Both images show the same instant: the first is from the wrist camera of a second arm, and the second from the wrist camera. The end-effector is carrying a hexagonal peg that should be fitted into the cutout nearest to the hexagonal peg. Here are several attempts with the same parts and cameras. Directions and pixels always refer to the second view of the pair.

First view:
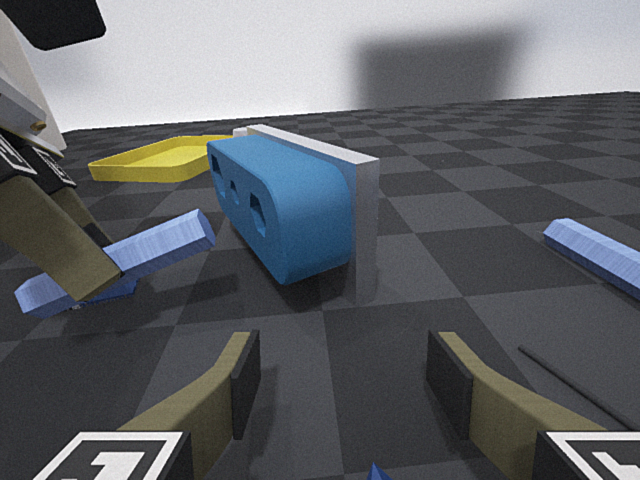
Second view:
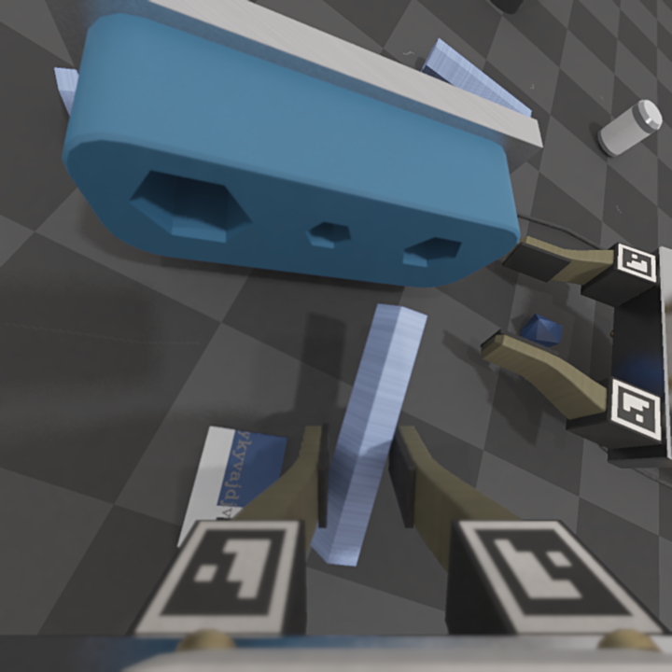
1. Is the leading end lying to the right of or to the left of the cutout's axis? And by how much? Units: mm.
left, 9.3 mm

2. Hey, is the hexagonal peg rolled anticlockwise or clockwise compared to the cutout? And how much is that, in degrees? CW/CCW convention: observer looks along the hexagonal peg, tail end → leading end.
anticlockwise, 3 degrees

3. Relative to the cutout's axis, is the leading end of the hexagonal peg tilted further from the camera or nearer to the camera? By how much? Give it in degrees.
nearer, 4 degrees

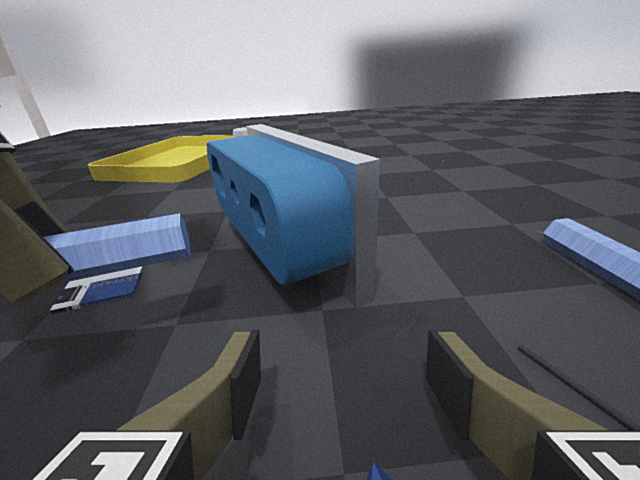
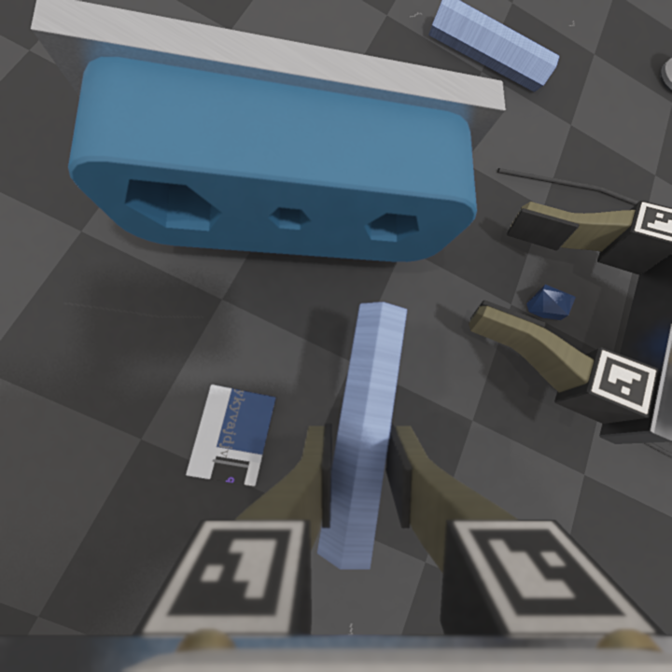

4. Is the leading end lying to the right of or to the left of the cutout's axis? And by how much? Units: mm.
left, 3.3 mm

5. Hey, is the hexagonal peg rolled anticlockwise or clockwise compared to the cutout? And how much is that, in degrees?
clockwise, 10 degrees

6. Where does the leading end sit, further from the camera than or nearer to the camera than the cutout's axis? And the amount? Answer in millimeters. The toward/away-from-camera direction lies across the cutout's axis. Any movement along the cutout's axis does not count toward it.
further, 0.8 mm

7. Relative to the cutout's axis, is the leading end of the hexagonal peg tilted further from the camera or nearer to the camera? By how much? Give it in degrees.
further, 3 degrees
